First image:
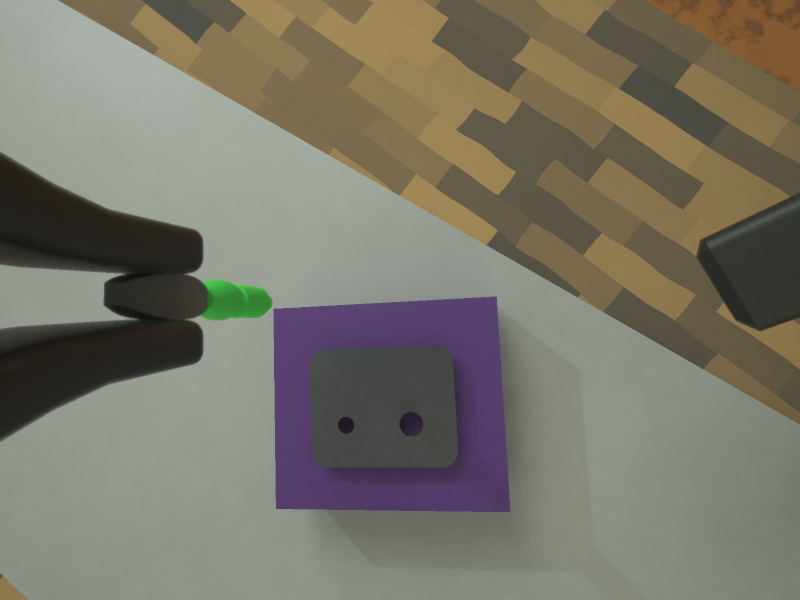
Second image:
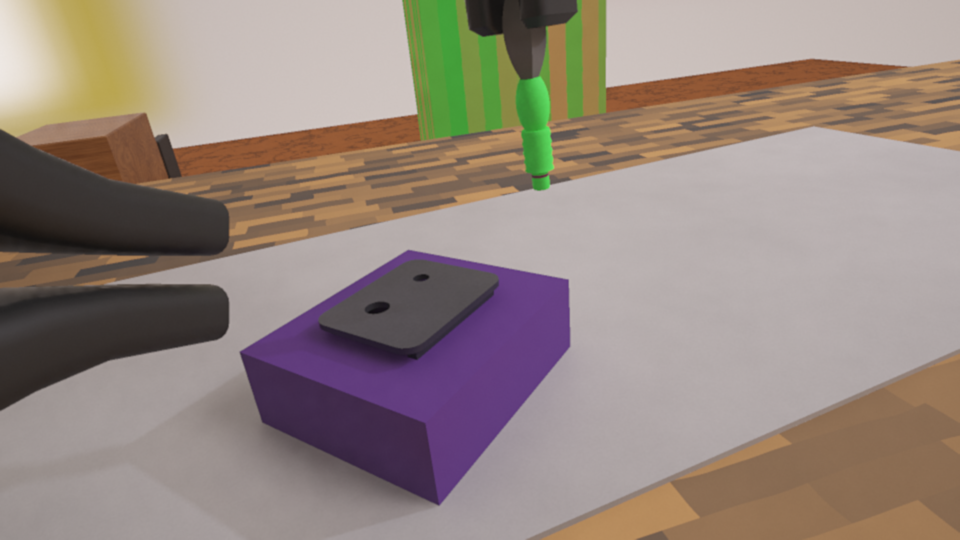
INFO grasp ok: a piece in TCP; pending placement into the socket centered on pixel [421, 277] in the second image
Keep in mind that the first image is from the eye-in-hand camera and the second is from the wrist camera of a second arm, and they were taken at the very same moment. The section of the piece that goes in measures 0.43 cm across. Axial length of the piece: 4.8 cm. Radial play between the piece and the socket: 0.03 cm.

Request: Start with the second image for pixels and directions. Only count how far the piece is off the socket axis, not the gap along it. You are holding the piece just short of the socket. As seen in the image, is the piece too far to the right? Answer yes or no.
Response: Yes
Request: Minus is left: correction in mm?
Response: -35.2 mm
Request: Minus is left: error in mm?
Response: 35.2 mm
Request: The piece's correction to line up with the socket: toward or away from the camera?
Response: Away
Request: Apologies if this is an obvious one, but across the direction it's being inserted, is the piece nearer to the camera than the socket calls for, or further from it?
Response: nearer
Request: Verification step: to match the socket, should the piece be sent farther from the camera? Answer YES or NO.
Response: YES
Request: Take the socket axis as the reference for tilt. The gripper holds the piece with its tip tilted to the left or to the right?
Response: The tip is tilted to the right.
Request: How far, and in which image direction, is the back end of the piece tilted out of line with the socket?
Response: 3° to the left
